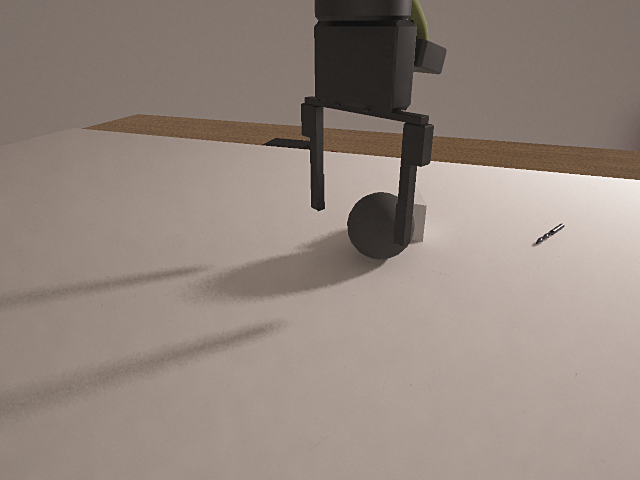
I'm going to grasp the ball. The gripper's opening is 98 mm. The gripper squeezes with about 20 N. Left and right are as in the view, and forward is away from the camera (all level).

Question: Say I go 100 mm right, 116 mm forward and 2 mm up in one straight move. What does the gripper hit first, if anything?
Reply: Nothing
